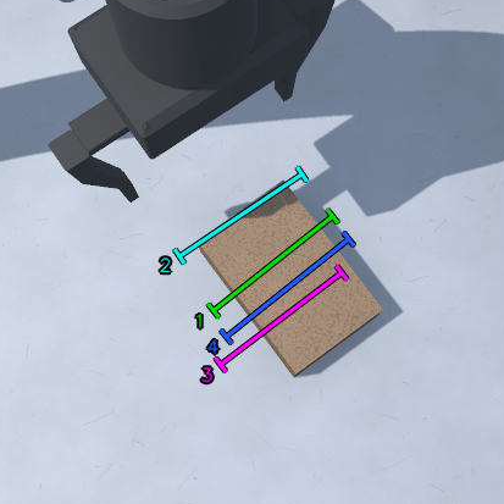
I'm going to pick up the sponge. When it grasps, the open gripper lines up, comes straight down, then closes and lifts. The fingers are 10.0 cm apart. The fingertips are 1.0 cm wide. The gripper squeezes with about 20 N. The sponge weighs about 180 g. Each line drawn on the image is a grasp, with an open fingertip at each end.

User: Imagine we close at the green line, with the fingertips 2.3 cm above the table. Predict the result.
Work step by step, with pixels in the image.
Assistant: Open fingertips: [213, 310] and [332, 216]
Way in: clear.
The fingers overlap it by 0.7 cm from their tips.
Width at the pads: 6.9 cm
Once gripped, the pads press on it head-on.
Weight: about 180 g
Center of mass: [288, 279], 1.4 cm horizontally from the middle of where it's gripped
The pads can hold that.
Answer: It's held firmly, and lifts cleanly.
